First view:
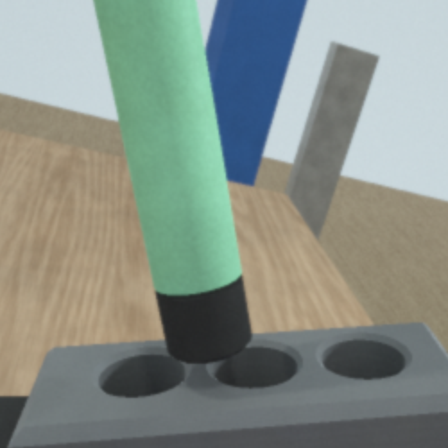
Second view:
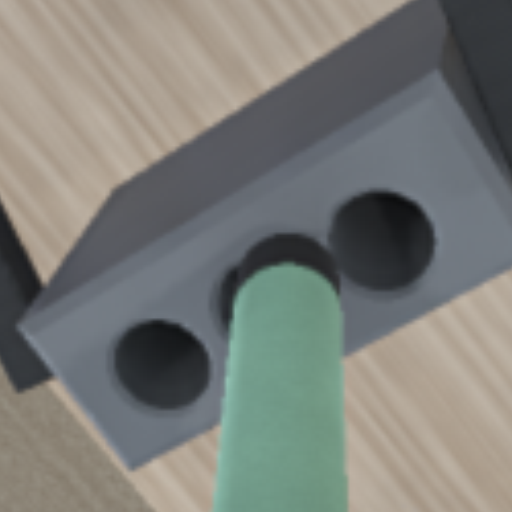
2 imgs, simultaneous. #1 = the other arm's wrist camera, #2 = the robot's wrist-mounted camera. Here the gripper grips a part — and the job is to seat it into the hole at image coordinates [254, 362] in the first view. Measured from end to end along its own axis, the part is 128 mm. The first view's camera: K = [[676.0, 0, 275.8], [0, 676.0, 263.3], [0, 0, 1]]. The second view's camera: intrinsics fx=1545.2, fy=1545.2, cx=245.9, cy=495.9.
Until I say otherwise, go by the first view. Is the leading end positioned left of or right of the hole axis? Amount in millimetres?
7.7 mm left

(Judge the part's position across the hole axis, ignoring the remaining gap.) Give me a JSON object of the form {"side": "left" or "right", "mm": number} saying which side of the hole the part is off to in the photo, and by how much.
{"side": "left", "mm": 7.7}
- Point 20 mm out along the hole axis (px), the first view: (251, 260)
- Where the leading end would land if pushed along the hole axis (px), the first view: (212, 377)
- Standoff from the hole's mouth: 6.0 mm
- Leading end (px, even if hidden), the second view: (288, 278)
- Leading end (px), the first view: (210, 346)
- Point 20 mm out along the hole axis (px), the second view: (244, 367)
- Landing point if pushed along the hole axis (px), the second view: (294, 262)
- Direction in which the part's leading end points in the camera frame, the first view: [0.14, 0.94, 0.31]

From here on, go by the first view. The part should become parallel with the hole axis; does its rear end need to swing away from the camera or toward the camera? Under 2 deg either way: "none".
Toward

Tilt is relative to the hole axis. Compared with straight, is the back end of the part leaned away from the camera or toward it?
Away from the camera

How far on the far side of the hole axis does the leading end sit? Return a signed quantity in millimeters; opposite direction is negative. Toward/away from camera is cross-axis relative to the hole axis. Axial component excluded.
-4.4

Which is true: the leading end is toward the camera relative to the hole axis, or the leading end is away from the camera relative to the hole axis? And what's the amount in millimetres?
4.4 mm toward

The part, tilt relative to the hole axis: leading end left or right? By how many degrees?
7 deg right

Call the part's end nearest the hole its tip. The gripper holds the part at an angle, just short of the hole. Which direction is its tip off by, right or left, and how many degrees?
Right, 7 degrees
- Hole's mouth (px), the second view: (267, 308)
